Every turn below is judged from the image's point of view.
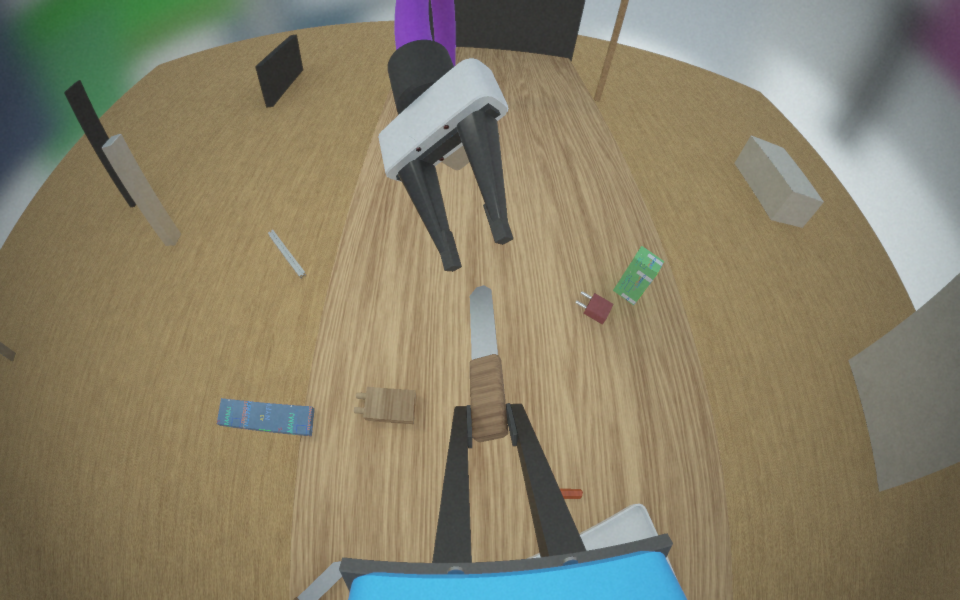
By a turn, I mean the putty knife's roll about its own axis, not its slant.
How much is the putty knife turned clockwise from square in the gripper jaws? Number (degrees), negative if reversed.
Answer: -20.5

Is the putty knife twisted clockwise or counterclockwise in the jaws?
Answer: counterclockwise
